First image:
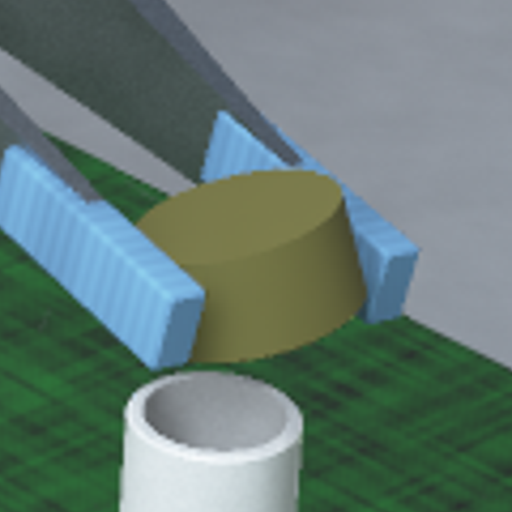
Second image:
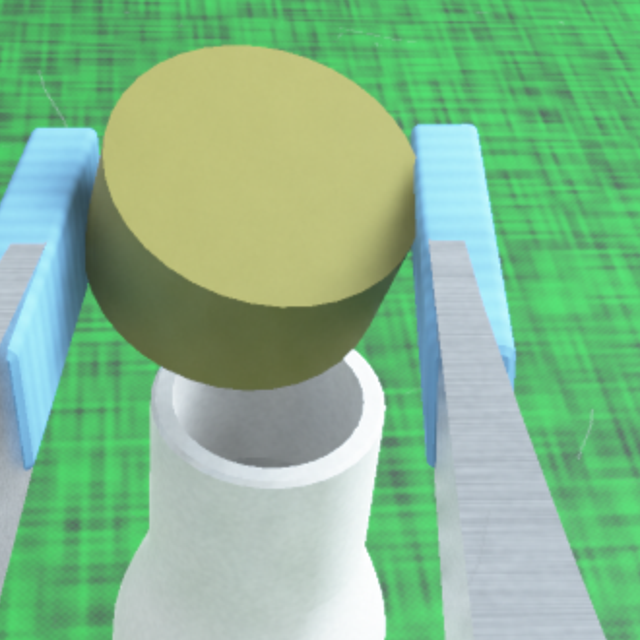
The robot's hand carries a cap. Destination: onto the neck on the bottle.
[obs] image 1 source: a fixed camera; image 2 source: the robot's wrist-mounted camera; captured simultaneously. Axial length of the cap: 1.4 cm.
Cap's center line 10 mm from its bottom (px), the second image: (257, 194)
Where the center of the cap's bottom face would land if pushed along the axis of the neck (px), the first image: (253, 414)
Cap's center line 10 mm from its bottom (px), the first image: (242, 243)
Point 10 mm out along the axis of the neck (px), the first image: (219, 344)
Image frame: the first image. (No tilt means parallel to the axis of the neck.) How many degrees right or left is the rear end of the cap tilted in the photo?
17° left.
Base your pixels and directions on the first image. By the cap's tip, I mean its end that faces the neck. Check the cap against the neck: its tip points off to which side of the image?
Right
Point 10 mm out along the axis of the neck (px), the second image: (275, 318)
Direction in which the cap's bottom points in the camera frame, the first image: [0.25, 0.93, 0.26]
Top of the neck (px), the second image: (268, 395)
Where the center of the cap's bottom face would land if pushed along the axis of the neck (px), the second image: (227, 372)
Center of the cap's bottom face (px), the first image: (260, 314)
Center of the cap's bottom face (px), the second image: (234, 259)
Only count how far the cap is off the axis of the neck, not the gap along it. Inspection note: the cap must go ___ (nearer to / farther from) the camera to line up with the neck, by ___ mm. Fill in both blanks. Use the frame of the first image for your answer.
Nearer to, 1 mm
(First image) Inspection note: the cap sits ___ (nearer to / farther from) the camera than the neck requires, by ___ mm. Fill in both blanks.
Farther from, 1 mm
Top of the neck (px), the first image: (214, 414)
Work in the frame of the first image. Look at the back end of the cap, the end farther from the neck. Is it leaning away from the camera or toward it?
Away
